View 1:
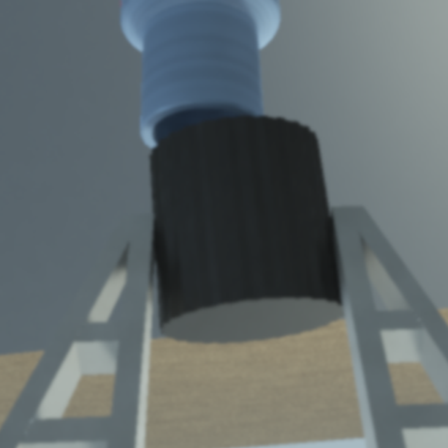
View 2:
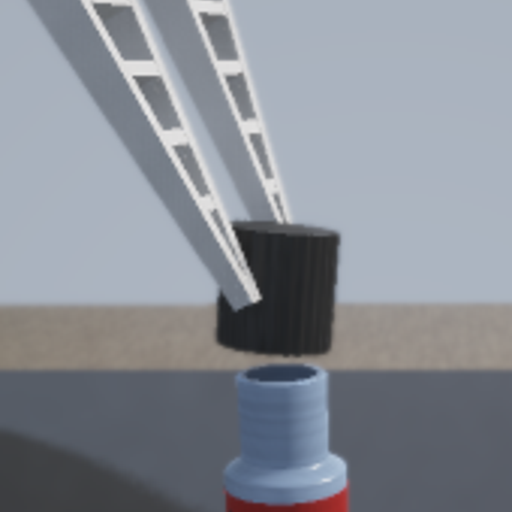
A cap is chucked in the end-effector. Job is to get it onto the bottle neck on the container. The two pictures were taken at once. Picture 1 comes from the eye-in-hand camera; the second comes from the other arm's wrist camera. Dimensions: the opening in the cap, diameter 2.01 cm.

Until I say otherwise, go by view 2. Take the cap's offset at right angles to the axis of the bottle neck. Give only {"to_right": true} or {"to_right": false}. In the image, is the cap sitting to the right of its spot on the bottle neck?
{"to_right": false}

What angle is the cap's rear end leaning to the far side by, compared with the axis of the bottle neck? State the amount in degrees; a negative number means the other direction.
1

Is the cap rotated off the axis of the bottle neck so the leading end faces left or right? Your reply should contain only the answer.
left

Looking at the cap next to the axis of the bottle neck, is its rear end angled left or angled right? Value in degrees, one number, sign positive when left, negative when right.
-6

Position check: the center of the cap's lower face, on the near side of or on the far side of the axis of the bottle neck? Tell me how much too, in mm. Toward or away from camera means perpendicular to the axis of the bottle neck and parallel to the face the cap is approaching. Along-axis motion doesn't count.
far side, 5.3 mm

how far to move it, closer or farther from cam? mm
closer, 5.3 mm
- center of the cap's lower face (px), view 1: (234, 151)
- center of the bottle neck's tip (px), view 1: (202, 133)
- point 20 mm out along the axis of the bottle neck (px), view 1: (205, 265)
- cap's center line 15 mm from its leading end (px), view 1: (245, 256)
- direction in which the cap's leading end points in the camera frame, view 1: [-0.10, -0.86, 0.50]
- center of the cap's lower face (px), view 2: (273, 344)
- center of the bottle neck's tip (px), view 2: (281, 373)
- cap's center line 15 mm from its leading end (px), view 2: (278, 271)
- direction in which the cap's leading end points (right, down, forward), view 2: [-0.09, 0.95, 0.30]
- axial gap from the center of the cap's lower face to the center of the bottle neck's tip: 4.7 mm
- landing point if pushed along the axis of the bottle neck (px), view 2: (274, 367)
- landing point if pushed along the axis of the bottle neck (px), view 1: (232, 122)

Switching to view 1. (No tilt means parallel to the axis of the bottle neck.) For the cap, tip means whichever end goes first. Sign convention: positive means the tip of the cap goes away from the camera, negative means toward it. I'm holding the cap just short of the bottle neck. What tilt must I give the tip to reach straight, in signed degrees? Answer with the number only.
5

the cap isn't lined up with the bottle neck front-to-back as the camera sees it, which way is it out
forward, toward the camera

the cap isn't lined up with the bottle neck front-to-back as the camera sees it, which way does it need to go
back, away from the camera
